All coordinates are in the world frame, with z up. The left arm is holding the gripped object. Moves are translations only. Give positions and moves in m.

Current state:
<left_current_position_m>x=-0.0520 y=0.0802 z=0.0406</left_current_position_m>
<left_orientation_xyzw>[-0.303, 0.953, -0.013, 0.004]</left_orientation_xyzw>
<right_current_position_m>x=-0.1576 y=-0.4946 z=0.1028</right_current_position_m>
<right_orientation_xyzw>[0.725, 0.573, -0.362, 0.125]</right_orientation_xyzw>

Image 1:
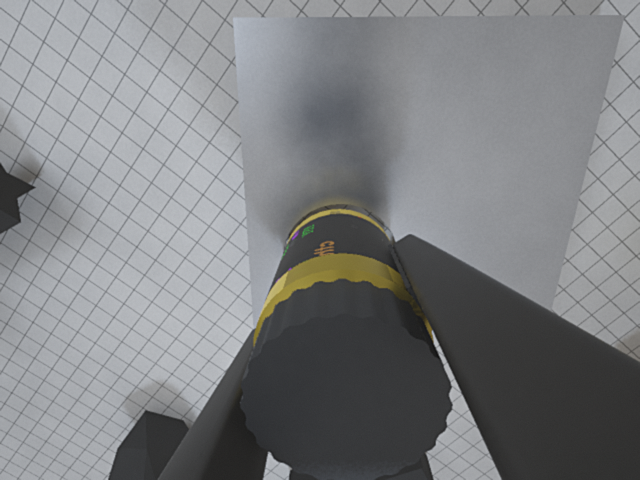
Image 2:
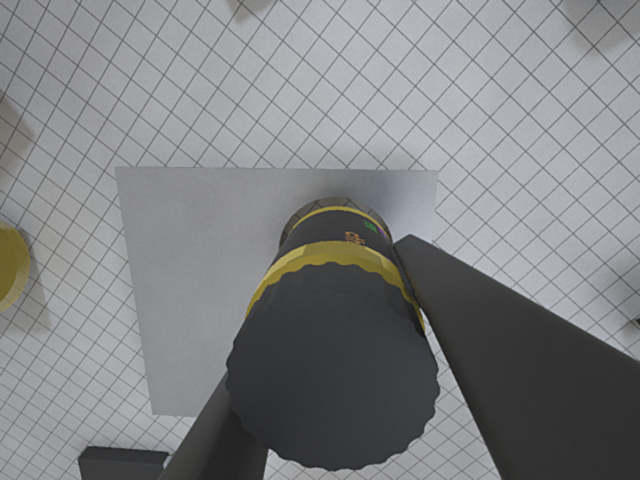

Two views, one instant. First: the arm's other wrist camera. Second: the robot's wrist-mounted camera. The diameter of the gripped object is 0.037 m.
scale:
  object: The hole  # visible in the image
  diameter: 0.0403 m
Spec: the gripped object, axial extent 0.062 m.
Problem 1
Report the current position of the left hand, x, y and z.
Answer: x=-0.0520 y=0.0802 z=0.0406
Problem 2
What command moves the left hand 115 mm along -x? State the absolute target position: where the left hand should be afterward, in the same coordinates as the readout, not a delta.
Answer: x=-0.1670 y=0.0802 z=0.0406
